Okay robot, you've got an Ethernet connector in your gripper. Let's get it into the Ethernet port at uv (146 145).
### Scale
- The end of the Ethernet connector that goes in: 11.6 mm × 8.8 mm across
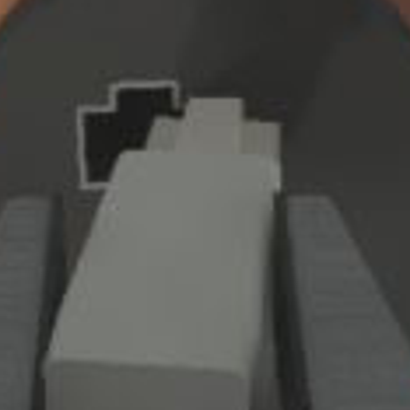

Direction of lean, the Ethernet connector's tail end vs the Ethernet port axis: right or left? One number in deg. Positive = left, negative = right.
8
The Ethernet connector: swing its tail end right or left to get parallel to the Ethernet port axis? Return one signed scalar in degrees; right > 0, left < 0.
8
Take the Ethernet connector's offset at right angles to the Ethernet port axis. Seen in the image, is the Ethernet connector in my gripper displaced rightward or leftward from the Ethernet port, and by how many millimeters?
Rightward, 6.7 mm
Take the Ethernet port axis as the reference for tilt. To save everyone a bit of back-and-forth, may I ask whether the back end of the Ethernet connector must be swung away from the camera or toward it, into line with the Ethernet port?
Toward
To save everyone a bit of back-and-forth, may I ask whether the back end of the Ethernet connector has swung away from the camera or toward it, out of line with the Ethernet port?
Away
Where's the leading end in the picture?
(217, 151)
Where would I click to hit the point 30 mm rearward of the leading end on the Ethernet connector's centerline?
(177, 325)
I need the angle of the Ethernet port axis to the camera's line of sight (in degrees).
19 deg
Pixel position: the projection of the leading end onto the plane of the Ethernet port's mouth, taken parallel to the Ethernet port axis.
(216, 142)
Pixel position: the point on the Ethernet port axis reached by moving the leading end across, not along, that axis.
(146, 154)
